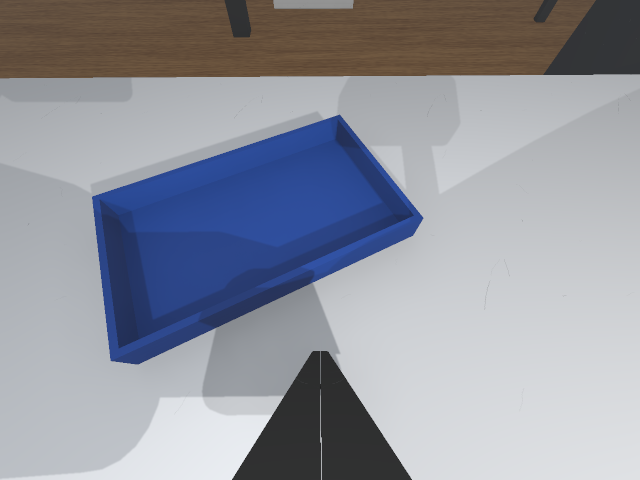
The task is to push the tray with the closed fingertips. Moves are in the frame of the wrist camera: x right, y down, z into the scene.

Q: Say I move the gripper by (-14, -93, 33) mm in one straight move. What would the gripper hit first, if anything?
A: The tray

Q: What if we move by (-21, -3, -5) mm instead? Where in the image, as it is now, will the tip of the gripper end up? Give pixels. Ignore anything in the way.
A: (275, 352)

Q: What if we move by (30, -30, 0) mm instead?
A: (381, 294)
